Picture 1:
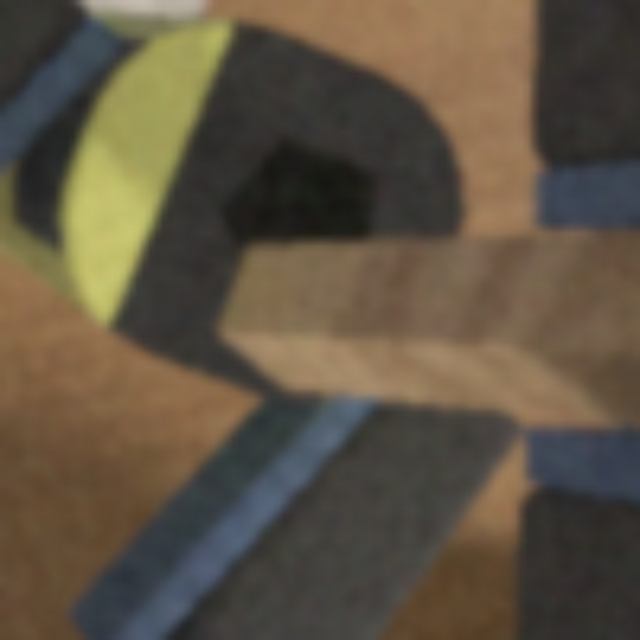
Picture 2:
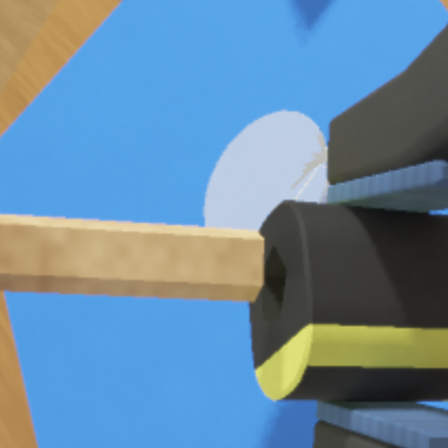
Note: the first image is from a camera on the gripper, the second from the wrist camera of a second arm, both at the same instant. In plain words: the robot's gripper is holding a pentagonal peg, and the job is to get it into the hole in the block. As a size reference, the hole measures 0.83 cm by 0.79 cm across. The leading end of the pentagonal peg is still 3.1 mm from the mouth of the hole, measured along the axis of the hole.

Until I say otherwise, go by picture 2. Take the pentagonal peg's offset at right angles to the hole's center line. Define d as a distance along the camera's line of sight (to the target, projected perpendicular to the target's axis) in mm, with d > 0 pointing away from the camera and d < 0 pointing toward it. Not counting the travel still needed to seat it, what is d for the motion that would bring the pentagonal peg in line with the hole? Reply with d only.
4
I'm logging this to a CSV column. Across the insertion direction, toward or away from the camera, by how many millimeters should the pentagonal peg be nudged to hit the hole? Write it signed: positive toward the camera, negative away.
-4
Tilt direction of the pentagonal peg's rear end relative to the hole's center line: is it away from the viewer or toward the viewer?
Away
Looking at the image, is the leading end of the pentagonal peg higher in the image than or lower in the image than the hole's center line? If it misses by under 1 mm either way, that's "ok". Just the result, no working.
Higher
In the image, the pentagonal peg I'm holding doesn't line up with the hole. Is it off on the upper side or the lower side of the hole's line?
upper
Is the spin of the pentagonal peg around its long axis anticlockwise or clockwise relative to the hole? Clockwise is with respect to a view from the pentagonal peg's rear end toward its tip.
Anticlockwise
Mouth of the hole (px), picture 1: (303, 217)
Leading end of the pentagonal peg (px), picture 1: (288, 311)
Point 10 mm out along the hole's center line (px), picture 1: (351, 235)
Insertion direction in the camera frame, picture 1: [-0.27, -0.11, 0.96]
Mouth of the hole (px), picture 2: (272, 286)
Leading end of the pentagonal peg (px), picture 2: (257, 265)
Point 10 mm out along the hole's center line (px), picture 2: (176, 281)
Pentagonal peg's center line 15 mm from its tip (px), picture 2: (99, 256)
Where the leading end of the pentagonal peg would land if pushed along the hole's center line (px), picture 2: (287, 267)
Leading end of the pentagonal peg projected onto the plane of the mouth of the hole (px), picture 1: (275, 304)
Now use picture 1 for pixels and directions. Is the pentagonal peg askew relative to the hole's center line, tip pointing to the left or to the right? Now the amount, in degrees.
Left, 5 degrees
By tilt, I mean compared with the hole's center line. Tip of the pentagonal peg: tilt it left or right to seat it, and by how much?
Right by 5°
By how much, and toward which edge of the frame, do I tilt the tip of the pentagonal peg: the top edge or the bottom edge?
6° toward the top edge
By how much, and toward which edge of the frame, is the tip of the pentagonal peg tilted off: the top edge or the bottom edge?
6° toward the bottom edge
